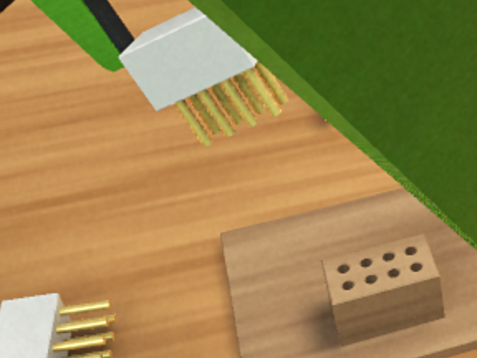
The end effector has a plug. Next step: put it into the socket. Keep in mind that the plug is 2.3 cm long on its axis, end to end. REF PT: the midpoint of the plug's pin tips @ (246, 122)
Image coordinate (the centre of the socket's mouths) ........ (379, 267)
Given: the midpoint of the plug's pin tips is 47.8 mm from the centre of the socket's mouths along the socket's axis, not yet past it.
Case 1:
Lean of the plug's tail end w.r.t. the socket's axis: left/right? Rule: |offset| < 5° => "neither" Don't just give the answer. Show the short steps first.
Bottom at (246, 122)
20 mm back along its center line: (186, 33)
If it were straight, that would be at (224, 37)
The difference has a component of 39.0 px left
At about 5.83 px/mm, that's 39.0 / 5.83 = 6.7 mm
Its tail end leans asin(6.7 / 20) = 20° that way, so its bottom points right
Answer: left
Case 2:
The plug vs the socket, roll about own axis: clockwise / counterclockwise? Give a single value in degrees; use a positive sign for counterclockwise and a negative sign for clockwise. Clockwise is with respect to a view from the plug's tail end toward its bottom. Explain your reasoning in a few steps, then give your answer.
Across its bottom, its midline runs from (209, 139) to (283, 106)
Matched to the socket, that would run from (206, 145) to (285, 100)
So it's rolled about 19° clockwise
Answer: -19
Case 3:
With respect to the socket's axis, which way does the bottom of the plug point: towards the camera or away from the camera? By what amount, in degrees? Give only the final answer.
towards, 22°
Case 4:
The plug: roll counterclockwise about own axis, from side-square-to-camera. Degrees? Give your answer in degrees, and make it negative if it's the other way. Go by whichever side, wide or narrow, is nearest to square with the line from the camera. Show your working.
Across its bottom, its midline runs from (209, 139) to (283, 106)
Square to the camera, that would run from (207, 147) to (284, 98)
So it's rolled about 29° clockwise
Answer: -29
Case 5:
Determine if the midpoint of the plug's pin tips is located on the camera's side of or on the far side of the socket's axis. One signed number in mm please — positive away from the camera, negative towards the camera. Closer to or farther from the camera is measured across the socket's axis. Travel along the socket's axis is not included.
0.0
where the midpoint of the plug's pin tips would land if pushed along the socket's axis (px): (289, 289)
